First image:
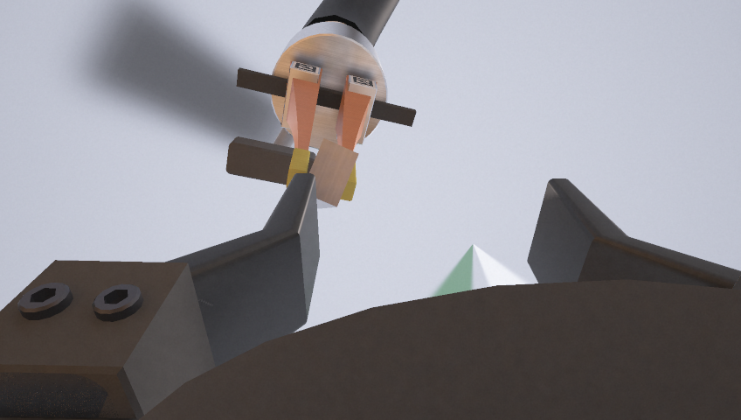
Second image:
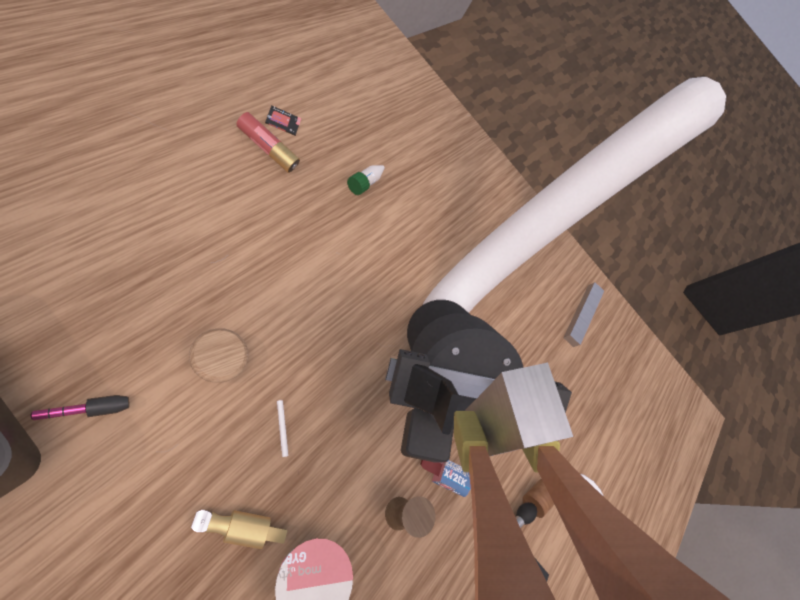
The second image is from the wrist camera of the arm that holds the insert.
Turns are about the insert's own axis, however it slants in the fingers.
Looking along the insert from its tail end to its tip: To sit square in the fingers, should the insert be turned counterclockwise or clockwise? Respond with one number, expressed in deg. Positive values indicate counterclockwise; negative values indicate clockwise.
-12
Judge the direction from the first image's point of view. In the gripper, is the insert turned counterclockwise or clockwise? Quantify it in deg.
clockwise, 12°
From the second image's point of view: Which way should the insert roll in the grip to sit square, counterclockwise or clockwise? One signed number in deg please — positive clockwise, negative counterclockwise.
12
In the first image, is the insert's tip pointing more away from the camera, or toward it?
toward
